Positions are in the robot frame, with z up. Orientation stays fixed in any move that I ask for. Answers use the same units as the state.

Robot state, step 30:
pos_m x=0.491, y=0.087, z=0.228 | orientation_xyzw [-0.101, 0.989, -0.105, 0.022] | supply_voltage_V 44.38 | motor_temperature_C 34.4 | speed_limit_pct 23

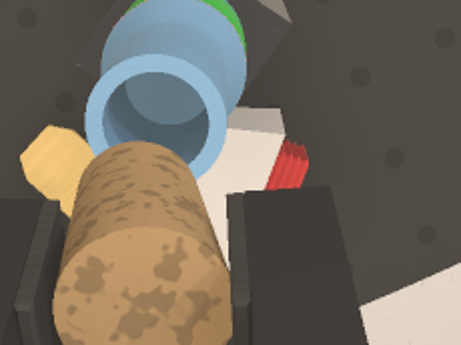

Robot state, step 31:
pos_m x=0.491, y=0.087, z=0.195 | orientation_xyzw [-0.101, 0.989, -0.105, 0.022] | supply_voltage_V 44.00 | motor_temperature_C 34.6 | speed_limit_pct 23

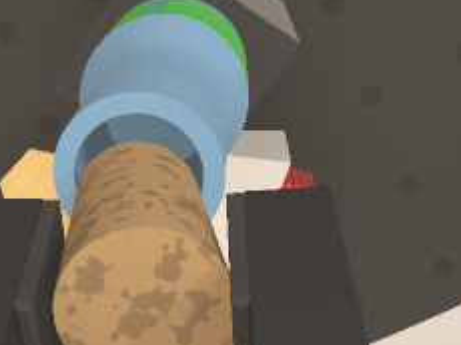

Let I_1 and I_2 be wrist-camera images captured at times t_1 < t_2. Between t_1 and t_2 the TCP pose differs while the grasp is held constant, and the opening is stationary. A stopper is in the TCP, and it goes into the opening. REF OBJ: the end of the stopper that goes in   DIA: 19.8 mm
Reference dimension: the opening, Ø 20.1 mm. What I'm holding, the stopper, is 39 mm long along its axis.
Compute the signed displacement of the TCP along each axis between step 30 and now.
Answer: x=0.000, y=0.000, z=-0.033
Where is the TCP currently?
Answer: x=0.491, y=0.087, z=0.195
